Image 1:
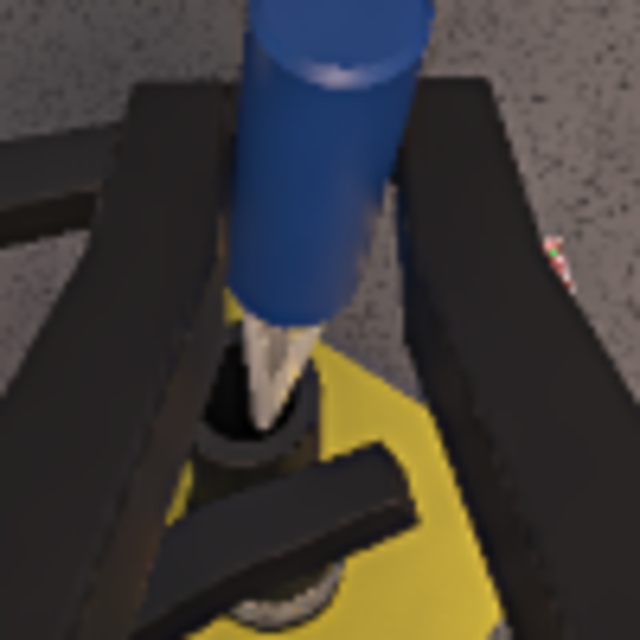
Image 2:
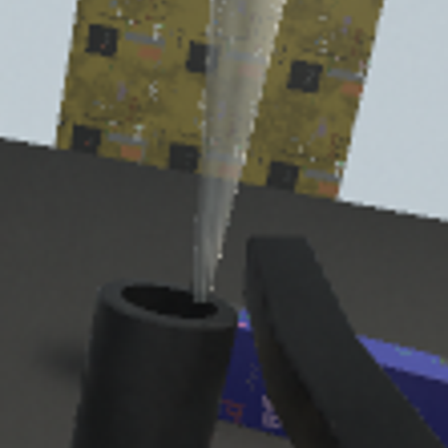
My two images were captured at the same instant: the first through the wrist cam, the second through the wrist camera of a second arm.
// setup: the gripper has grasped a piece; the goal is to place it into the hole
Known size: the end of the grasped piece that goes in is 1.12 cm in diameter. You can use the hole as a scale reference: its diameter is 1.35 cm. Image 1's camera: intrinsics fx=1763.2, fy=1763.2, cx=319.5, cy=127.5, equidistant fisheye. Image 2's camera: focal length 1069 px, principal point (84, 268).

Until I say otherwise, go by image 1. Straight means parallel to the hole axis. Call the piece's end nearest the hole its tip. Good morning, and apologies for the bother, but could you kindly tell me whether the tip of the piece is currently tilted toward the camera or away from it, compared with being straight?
Toward
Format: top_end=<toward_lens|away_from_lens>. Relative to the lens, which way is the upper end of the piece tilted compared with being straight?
top_end=away_from_lens
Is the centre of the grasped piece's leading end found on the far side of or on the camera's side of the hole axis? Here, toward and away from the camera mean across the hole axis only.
camera's side
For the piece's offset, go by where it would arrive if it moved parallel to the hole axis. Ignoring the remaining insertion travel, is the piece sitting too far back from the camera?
No.
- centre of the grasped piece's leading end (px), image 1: (263, 420)
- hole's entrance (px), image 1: (245, 391)
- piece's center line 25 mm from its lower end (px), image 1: (276, 353)
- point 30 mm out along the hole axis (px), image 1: (234, 318)
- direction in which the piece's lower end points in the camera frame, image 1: [-0.09, 0.46, 0.88]
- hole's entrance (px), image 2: (168, 301)
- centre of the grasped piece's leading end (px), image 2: (199, 301)
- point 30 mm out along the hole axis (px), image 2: (212, 81)
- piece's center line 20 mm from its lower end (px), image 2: (222, 156)
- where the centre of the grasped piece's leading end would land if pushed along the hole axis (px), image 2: (199, 303)
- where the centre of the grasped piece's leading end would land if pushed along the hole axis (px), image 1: (263, 421)
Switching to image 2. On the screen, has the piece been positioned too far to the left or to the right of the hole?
It has been positioned too far to the right.
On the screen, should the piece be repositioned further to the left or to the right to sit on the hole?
It should be repositioned further to the left.
